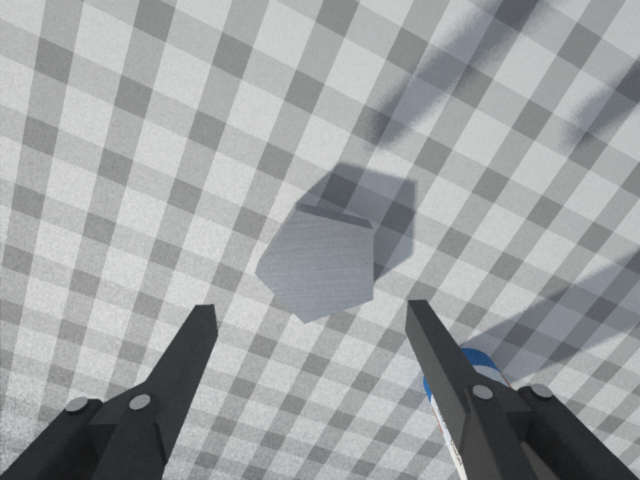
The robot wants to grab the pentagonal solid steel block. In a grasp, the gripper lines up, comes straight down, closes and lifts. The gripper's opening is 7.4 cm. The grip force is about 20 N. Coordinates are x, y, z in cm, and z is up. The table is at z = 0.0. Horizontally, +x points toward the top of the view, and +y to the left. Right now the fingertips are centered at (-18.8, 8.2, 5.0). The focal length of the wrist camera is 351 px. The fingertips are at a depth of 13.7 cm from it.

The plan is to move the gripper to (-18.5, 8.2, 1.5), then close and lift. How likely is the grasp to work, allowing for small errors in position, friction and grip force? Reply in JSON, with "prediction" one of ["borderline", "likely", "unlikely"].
{"prediction": "borderline"}
